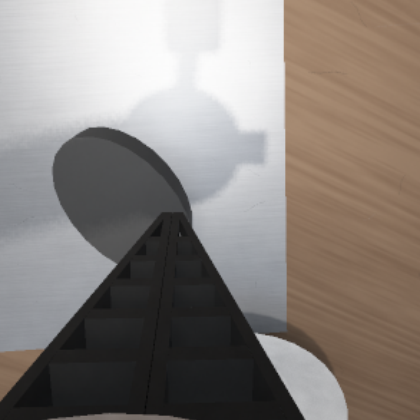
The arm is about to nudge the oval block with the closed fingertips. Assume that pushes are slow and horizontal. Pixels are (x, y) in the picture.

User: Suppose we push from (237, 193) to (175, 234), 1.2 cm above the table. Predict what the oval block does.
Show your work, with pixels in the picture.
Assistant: In the picture, it goes mostly left.
The center of mass is at (128, 200).
The push's line passes below the center of mass.
Pushing left, below the center of mass, turns it clockwise.
Answer: It slides, and turns clockwise by about 20° (seen from above).
